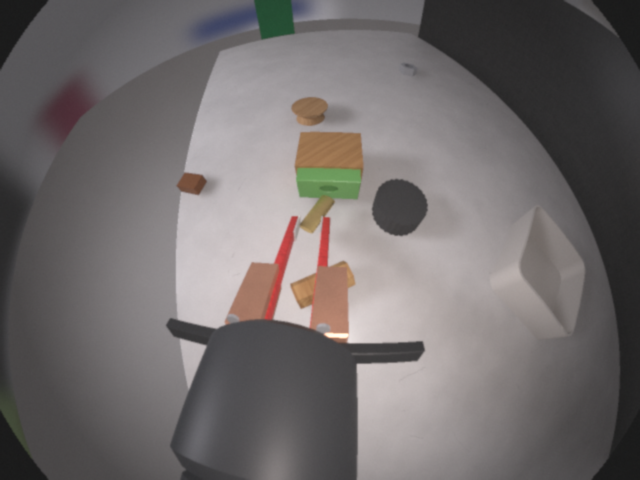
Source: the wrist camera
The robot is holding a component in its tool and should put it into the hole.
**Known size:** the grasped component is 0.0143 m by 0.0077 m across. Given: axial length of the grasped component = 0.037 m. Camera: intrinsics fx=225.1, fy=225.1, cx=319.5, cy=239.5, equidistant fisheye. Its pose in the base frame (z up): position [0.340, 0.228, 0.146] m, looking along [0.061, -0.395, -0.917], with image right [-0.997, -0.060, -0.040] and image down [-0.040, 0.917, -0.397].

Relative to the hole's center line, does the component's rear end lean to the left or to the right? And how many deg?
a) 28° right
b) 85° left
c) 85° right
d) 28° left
d

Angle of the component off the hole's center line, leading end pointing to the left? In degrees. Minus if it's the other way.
-28

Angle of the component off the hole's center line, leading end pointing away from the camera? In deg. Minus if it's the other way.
+3

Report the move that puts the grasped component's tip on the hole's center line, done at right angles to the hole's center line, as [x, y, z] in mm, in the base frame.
[0.2, 0.0, 3.4]

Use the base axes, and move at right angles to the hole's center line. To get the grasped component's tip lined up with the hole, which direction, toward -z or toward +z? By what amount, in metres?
+z, 0.0034 m

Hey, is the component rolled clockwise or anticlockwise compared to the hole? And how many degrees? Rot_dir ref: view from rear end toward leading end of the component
Anticlockwise, 1°

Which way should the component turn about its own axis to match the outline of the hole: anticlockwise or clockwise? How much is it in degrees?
Clockwise, 1°

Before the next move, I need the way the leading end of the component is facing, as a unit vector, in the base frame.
[-0.47, -0.88, -0.07]

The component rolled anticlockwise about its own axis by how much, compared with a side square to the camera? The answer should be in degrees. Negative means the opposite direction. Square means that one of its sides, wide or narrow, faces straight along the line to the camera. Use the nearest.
+22

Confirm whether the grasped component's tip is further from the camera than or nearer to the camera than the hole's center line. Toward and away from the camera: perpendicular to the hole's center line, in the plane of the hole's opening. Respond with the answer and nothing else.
Further

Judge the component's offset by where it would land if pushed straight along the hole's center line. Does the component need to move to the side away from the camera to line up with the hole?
No
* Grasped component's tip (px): (328, 198)
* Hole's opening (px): (328, 189)
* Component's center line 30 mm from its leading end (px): (310, 222)
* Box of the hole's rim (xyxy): [319, 186, 337, 192]
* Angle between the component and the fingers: 40°
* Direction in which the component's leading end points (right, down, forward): [0.52, -0.76, 0.38]
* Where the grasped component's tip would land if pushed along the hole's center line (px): (328, 191)
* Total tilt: 28°
